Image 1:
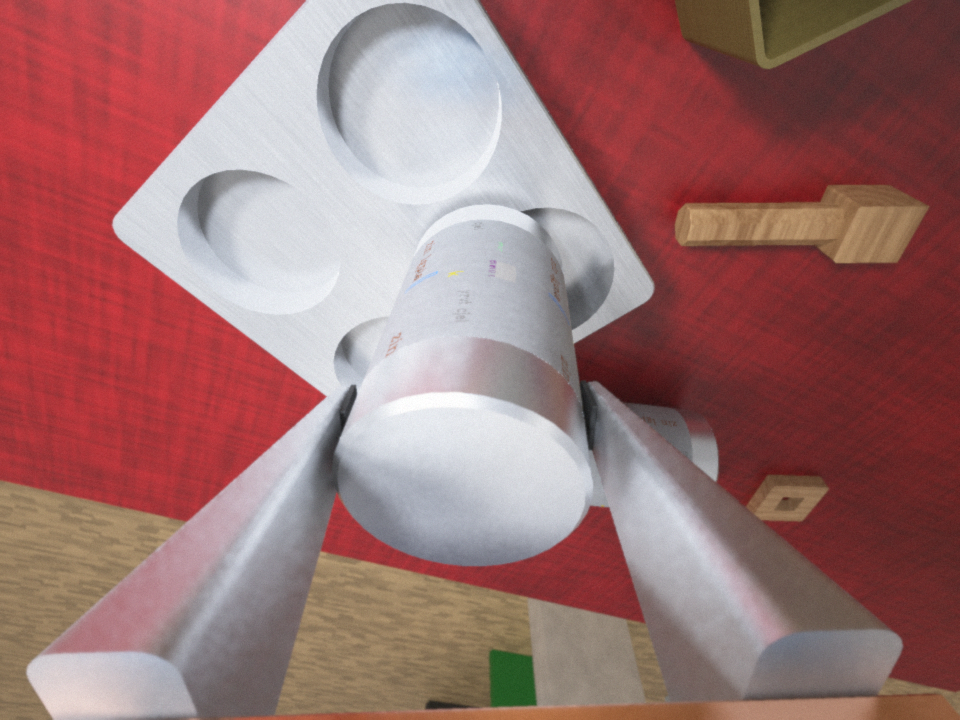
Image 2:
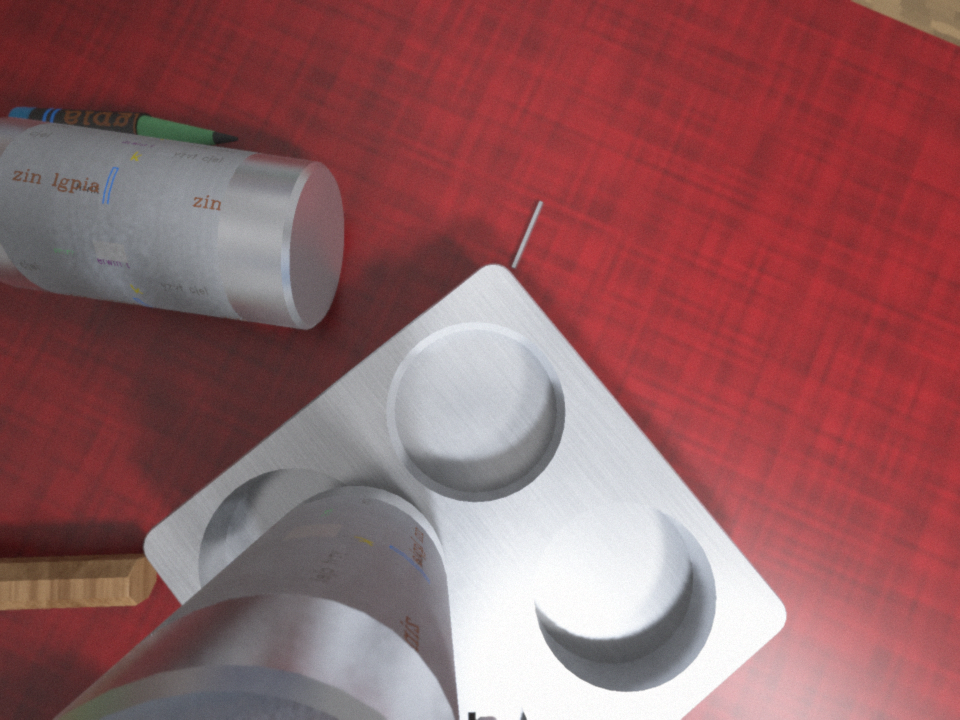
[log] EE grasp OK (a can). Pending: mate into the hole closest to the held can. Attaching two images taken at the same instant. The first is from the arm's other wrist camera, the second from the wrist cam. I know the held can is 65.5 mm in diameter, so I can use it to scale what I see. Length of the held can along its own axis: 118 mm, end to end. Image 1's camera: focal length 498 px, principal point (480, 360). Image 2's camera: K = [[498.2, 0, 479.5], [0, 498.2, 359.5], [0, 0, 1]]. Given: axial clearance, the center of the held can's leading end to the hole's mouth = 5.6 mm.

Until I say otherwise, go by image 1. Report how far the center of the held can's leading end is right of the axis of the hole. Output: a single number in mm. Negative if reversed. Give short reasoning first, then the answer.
Leading end at (487, 276), hole at (539, 279)
Gap along the axis ≈ 5.6 mm
Pushed straight in, it lands at (487, 270)
Its miss has a component of 50.8 px left
Scale that way ≈ 2.23 px/mm
Offset = 50.8 / 2.23 = 22.8 mm
So: -22.8
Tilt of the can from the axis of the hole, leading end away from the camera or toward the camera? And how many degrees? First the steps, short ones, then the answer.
Leading end at (487, 276)
50 mm back along its center line: (479, 341)
If it were straight, that would be at (491, 344)
The difference has a component of 4.5 px toward the camera
At about 2.25 px/mm, that's 4.5 / 2.25 = 2.0 mm
Its rear end leans asin(2.0 / 50) = 2° that way, so its leading end points away from the camera
So: away, 2°
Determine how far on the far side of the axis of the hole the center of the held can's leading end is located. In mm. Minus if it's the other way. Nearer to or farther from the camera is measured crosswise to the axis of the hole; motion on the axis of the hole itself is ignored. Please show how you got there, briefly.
Image 1: leading end at (487, 276), hole at (539, 279)
Image 2: leading end at (353, 578), hole at (291, 561)
Let g be the gap along the axis, d the offset away from image 1's camera, and s the offset to the right in image 1
s ≈ -22.8 mm
In image 1 it looks -6.6 mm out along the axis: 0.5 g + 0.86 d + 0.08 s = -6.6
In image 2 it looks -11.4 mm out along the axis: 0.43 g - 0.46 d + 0.78 s = -11.4
Solving: g = 5.5 mm, d = -8.7 mm
So: -8.7
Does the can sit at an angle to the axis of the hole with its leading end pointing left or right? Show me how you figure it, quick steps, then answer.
Leading end at (487, 276)
50 mm back along its center line: (479, 341)
If it were straight, that would be at (491, 344)
The difference has a component of 11.3 px left
At about 2.78 px/mm, that's 11.3 / 2.78 = 4.1 mm
Its rear end leans asin(4.1 / 50) = 5° that way, so its leading end points right
So: right
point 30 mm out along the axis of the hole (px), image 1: (547, 316)
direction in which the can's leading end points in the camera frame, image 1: [0.07, -0.60, 0.80]
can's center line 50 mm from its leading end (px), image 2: (323, 653)
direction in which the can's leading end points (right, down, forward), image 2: [-0.10, 0.06, 0.99]
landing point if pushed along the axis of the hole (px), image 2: (357, 573)
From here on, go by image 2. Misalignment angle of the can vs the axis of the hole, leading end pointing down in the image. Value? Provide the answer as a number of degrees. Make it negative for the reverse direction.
-1
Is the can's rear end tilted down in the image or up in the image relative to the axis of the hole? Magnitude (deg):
down, 1°
